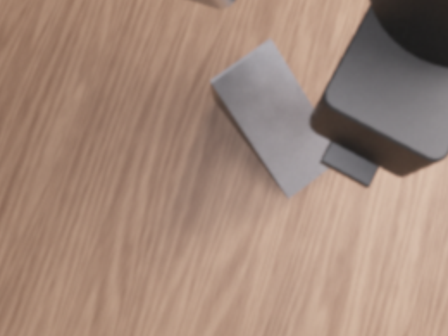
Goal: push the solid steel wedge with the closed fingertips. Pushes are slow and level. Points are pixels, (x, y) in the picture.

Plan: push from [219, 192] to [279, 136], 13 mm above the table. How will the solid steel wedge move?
It slides, and turns counterclockwise by about 30° (seen from above).
